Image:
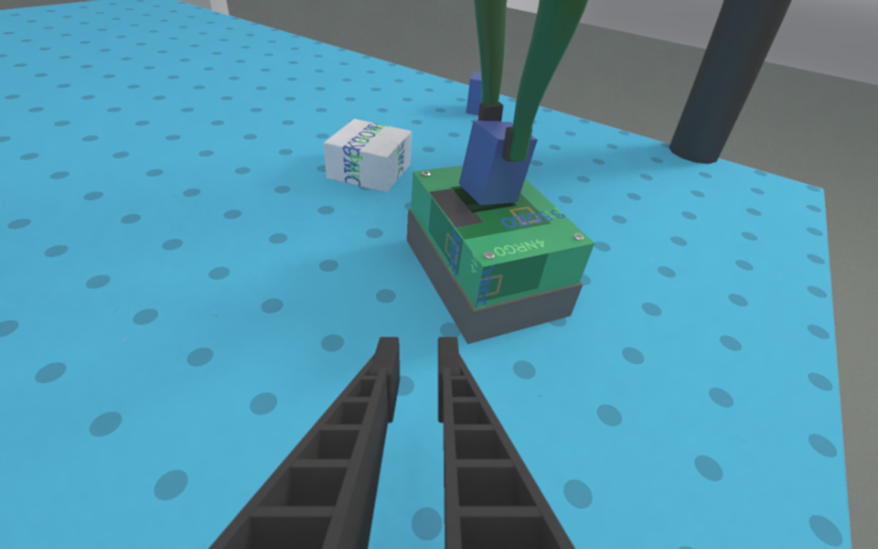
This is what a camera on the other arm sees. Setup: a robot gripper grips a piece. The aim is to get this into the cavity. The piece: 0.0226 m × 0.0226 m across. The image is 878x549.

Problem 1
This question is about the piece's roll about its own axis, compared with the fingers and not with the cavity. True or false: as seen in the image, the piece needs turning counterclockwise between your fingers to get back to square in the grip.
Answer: False
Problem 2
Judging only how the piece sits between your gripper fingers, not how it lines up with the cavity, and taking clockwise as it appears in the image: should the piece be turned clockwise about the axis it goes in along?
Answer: Yes
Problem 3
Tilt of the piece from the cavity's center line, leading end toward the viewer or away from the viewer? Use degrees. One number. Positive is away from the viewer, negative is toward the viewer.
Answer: -5
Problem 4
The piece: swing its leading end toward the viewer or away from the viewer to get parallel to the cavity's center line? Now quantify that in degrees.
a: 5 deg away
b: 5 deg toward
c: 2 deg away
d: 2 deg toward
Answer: a
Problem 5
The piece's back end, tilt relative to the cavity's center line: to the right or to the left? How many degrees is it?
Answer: 5 deg right
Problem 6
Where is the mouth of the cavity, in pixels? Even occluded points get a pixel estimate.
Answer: (482, 196)
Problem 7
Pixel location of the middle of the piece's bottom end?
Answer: (487, 192)
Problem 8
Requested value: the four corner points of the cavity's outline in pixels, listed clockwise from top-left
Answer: (452, 187), (492, 182), (514, 204), (472, 211)
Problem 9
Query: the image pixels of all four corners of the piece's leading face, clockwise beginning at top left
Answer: (458, 183), (494, 181), (517, 202), (480, 205)
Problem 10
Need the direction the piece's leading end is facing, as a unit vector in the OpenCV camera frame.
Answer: [-0.19, 0.79, 0.58]
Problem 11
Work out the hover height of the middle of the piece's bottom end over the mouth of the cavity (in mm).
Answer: 1.8
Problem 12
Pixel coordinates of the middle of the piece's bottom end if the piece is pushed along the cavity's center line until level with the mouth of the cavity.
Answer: (487, 195)
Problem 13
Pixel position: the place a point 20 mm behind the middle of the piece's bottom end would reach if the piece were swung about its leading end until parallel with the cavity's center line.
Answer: (494, 156)
